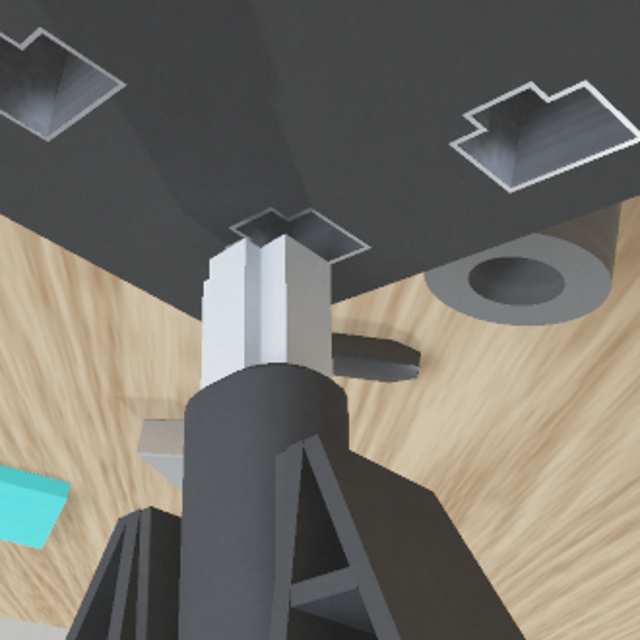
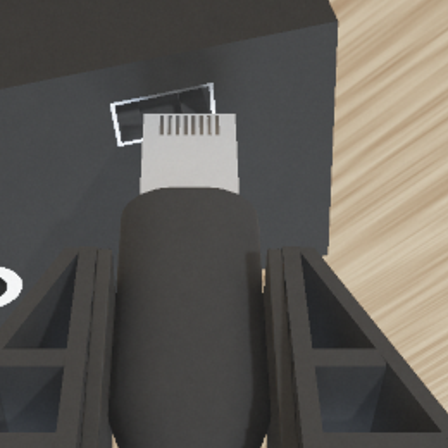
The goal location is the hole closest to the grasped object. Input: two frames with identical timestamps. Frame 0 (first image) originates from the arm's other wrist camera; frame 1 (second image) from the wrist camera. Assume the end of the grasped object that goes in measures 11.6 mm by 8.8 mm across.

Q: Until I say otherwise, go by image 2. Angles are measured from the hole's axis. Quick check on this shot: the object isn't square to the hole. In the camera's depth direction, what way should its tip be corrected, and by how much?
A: Toward the camera, 4.6°
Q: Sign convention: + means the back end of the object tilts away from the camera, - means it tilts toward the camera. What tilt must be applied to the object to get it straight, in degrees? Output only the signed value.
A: +4.6
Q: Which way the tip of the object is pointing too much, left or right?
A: It points too much to the right.
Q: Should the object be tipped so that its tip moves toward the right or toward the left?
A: Its tip should move toward the left.
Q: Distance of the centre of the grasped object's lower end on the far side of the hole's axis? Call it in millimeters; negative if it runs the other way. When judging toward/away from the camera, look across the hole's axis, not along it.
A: 1
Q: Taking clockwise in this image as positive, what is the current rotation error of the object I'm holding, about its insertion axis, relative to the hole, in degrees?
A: +4.7°
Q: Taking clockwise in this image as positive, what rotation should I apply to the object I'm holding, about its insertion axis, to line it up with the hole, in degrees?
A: -4.7°
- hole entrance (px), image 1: (296, 247)
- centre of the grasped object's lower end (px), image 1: (265, 270)
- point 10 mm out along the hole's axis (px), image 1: (279, 336)
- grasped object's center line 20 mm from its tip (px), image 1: (265, 447)
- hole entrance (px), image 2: (164, 114)
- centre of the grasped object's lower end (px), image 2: (189, 130)
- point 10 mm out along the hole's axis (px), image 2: (179, 173)
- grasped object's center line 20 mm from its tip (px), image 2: (189, 255)
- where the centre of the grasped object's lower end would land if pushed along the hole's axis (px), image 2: (185, 117)
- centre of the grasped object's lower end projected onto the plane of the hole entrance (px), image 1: (270, 249)
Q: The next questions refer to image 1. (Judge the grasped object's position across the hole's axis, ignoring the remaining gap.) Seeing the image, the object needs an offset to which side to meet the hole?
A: The right
